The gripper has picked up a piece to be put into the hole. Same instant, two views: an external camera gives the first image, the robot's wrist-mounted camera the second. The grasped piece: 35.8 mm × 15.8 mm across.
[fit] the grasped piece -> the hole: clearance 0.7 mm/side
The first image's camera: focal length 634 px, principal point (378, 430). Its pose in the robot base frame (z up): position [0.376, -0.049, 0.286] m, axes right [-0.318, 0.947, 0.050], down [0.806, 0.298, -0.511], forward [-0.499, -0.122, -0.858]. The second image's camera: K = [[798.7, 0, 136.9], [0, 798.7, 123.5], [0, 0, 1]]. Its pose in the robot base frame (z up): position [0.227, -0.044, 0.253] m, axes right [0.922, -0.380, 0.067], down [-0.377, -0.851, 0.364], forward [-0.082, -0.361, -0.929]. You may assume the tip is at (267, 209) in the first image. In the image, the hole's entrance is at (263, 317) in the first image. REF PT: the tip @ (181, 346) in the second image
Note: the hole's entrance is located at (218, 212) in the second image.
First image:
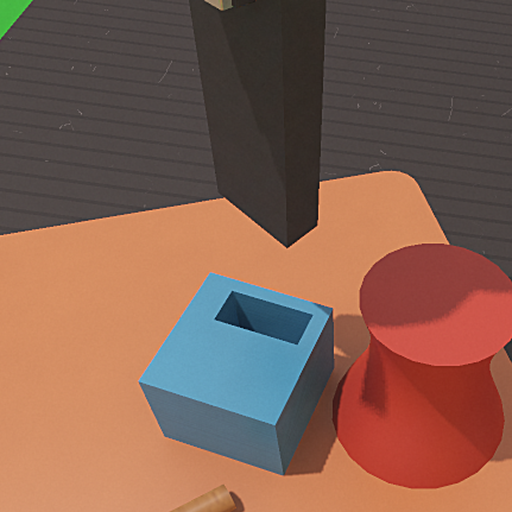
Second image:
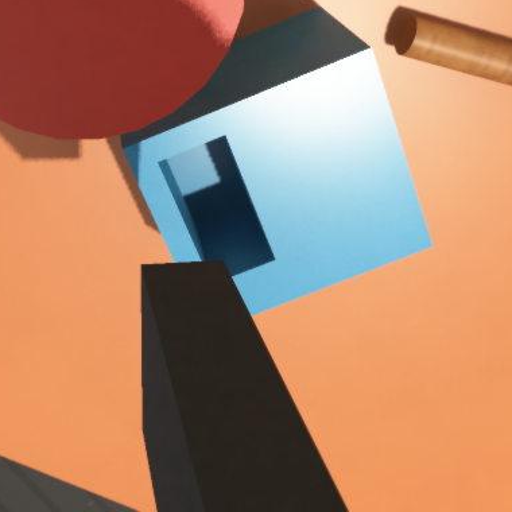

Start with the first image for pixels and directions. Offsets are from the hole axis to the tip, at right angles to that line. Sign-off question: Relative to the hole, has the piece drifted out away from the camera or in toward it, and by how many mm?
Out away from the camera, 13.5 mm
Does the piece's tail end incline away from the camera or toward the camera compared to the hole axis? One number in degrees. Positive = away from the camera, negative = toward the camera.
-7
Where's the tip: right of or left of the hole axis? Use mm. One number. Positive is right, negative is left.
+7.3
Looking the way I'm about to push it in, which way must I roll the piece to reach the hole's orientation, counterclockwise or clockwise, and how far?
Counterclockwise, 22°.
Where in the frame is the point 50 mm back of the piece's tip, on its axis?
(260, 87)
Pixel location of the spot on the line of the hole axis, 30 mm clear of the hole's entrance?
(255, 264)
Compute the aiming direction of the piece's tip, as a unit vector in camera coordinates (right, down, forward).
[-0.11, 0.41, 0.90]
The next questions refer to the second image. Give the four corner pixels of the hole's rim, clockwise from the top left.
(157, 162), (225, 134), (275, 259), (211, 284)
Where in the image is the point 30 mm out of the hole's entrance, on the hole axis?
(241, 279)
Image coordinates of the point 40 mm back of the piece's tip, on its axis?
(224, 487)
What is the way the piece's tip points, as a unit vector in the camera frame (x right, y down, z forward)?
[-0.11, -0.25, 0.96]
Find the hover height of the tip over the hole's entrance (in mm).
43.6 mm
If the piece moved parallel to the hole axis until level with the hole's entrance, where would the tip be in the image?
(160, 236)
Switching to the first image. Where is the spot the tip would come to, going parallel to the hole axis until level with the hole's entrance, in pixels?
(278, 291)
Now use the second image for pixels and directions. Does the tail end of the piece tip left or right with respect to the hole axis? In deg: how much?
Right, 4°
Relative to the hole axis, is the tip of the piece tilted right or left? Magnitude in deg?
Left, 4°
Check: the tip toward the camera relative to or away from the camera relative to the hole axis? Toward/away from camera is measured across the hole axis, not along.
Away
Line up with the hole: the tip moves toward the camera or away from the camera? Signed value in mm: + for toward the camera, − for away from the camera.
+2.4
